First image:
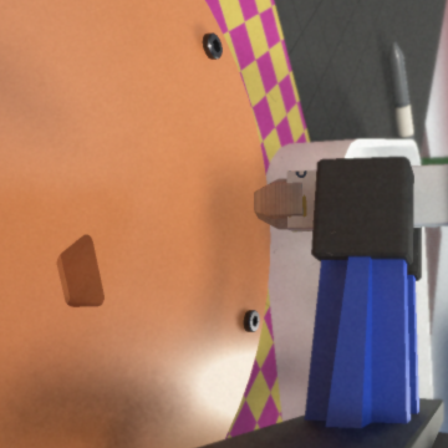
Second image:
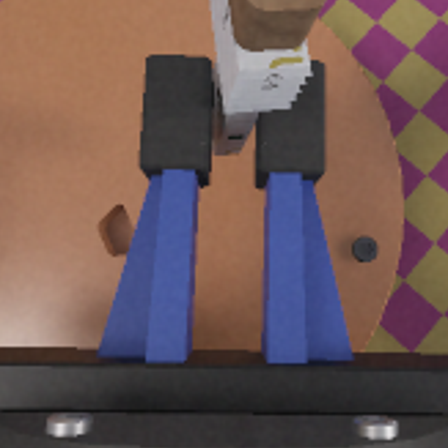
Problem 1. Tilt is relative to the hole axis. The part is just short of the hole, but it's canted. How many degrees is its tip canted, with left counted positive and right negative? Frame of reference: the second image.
+11°
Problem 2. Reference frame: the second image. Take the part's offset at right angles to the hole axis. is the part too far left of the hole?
no
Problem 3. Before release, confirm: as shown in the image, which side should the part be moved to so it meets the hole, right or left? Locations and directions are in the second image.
Left
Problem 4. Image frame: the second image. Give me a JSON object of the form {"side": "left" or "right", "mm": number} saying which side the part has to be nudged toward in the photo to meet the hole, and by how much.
{"side": "left", "mm": 23.4}
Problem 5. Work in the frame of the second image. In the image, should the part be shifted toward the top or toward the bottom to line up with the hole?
Toward the bottom
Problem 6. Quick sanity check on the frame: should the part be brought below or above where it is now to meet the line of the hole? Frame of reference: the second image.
Below
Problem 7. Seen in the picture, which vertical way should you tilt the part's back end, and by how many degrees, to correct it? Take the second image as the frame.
Down, 4°
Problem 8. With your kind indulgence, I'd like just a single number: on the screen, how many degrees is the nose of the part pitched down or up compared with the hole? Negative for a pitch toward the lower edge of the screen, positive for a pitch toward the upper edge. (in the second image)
-4°
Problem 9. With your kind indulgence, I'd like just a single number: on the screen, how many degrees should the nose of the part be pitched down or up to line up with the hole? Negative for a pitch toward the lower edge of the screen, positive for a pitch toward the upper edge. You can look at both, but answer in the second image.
+4°
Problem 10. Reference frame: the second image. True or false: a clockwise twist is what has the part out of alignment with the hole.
True
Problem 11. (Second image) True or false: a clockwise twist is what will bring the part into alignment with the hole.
False
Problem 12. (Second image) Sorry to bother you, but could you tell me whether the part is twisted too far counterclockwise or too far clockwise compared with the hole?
Clockwise
